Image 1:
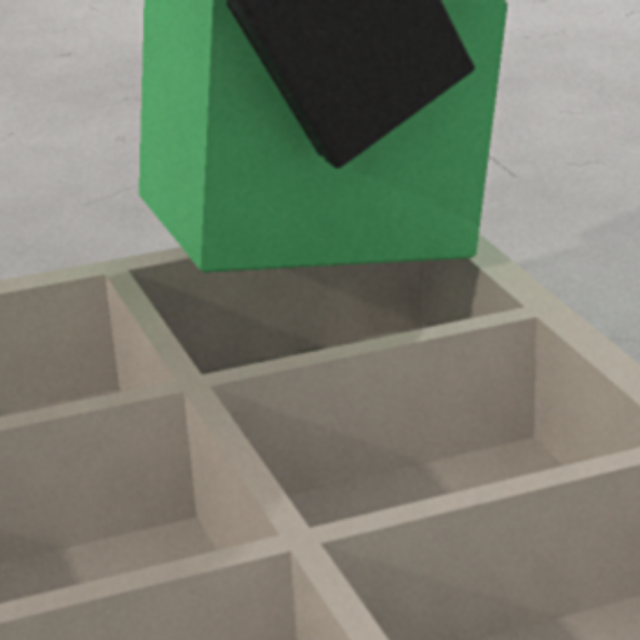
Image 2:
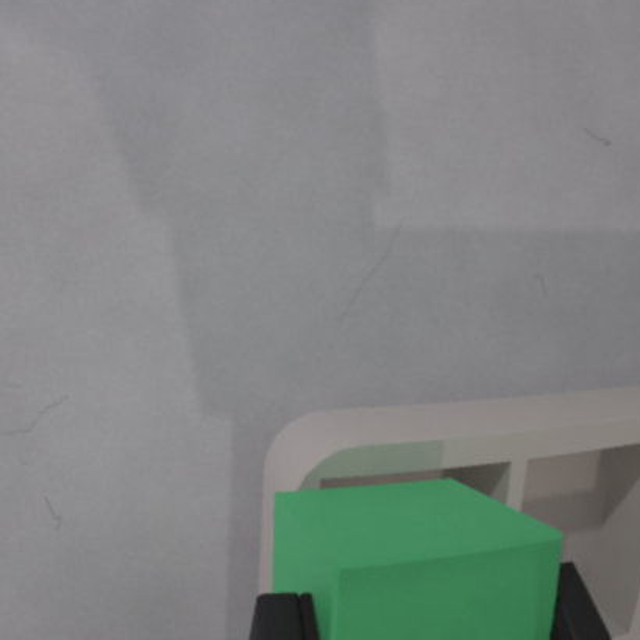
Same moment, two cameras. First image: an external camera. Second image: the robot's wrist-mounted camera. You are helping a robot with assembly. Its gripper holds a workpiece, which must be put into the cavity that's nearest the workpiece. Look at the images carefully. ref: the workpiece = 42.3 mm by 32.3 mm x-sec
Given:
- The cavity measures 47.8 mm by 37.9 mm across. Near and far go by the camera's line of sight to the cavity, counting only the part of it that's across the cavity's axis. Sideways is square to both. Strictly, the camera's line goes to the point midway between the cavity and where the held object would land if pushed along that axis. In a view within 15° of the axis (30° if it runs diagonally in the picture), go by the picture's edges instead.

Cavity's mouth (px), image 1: (320, 288)
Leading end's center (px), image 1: (303, 228)
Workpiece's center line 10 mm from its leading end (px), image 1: (308, 164)
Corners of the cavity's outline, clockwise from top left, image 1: (127, 270), (418, 215), (525, 307), (201, 374)
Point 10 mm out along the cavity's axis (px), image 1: (316, 223)
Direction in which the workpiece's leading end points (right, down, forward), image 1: [-0.09, 0.88, 0.46]
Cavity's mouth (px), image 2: (408, 587)
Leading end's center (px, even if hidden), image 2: (359, 598)
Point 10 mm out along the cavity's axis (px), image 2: (428, 613)
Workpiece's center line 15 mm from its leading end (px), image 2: (387, 631)
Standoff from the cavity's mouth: 5 mm
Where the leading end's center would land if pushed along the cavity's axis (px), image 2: (351, 585)
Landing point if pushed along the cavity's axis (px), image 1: (305, 257)
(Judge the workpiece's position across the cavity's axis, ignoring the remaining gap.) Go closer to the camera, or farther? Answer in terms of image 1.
Closer.
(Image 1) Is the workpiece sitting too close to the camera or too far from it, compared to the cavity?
Too far
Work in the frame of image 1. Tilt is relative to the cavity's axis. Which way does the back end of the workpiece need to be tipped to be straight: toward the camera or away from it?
The back end needs to be tipped toward the camera.
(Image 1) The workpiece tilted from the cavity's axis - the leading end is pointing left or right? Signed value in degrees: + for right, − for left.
-7.3
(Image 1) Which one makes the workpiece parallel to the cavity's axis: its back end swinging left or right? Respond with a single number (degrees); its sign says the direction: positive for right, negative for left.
-7.3
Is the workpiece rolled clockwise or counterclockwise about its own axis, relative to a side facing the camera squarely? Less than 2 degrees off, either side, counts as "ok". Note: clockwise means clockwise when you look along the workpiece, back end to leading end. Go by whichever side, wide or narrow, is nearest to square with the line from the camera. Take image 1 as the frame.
Counterclockwise
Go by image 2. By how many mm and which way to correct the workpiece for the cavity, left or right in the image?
8 mm right
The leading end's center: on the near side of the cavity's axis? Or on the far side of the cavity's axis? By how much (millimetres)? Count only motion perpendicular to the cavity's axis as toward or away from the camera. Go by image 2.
Near side, 8 mm
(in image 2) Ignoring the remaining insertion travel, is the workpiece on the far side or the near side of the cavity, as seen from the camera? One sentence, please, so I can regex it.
It is on the near side.
